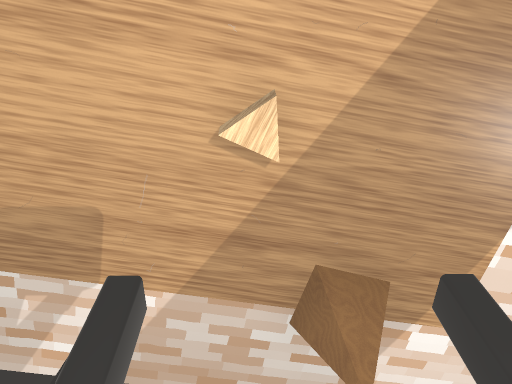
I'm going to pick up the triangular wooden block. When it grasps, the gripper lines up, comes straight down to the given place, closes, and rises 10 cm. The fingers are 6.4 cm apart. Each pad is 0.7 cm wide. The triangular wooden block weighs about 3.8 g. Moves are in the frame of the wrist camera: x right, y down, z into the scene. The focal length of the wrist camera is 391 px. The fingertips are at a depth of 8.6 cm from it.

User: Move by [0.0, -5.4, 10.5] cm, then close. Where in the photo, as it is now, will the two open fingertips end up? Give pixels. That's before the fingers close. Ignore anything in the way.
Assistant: [207, 127] and [337, 127]

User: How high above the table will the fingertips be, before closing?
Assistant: 0.6 cm

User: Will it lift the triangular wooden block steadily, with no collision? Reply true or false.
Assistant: true
